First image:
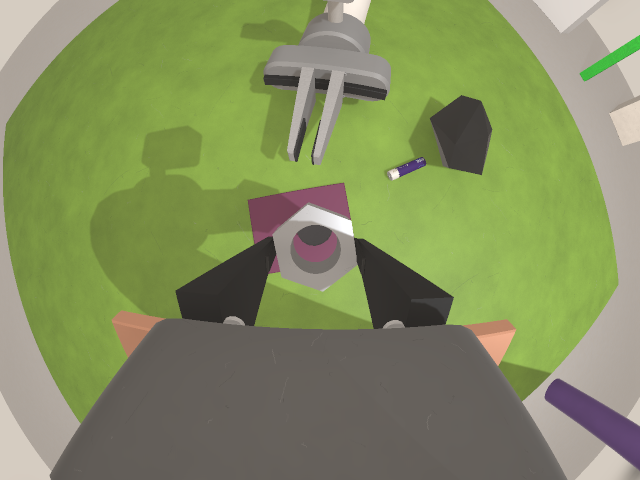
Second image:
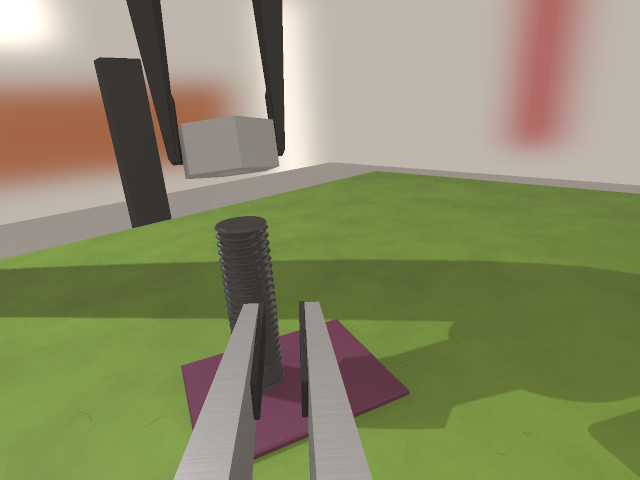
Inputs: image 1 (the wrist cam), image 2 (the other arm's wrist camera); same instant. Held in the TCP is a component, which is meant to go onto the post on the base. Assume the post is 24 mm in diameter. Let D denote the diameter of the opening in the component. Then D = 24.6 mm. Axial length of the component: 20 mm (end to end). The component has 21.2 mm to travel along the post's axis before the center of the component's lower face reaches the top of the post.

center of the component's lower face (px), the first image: (315, 241)
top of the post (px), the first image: (314, 227)
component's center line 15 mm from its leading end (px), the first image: (315, 247)
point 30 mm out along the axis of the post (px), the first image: (313, 224)
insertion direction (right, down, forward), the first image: [0.00, 0.00, 1.00]
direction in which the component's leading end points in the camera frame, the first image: [-0.01, -0.21, 0.98]
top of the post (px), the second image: (240, 222)
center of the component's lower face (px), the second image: (231, 172)
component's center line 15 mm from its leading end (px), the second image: (226, 139)
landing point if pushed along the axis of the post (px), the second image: (237, 217)
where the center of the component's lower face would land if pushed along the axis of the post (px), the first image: (315, 241)
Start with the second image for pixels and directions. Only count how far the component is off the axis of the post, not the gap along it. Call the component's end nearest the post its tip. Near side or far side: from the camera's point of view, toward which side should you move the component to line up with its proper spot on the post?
Near side
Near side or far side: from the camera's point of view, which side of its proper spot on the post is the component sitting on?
Far side
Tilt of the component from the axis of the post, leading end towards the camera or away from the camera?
towards
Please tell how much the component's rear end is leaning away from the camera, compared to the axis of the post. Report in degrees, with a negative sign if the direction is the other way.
+12
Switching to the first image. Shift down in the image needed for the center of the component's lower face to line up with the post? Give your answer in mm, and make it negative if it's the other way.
-8.8
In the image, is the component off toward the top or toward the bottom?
Bottom
